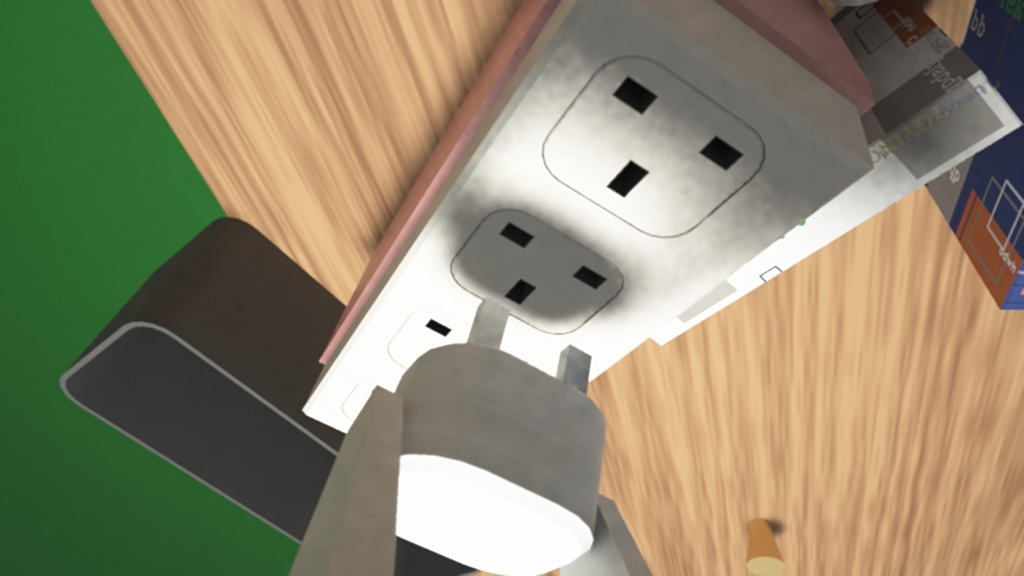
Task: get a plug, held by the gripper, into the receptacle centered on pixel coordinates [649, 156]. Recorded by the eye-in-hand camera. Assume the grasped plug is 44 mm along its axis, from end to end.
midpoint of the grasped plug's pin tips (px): (514, 349)
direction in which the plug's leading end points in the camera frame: [0.20, -0.72, 0.67]
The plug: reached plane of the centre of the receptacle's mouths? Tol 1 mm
no
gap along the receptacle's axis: 25.7 mm
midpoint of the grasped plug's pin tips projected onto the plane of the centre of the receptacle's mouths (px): (534, 273)
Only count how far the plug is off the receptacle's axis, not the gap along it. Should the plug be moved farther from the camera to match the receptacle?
No
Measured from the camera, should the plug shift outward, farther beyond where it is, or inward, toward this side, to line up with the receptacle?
Inward
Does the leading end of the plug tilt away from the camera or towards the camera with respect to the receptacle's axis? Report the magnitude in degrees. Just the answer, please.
towards, 1°
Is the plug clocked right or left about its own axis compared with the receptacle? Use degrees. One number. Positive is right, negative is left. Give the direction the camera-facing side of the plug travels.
1
